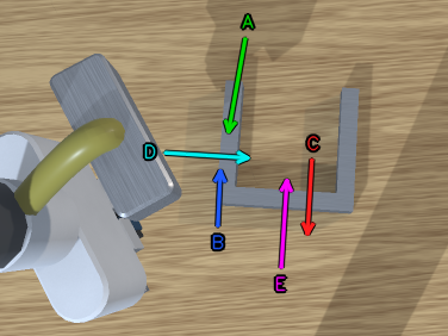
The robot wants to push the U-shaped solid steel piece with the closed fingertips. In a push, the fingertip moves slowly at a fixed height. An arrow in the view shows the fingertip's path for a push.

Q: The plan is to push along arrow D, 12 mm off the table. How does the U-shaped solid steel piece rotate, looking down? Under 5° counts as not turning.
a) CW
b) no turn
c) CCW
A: b
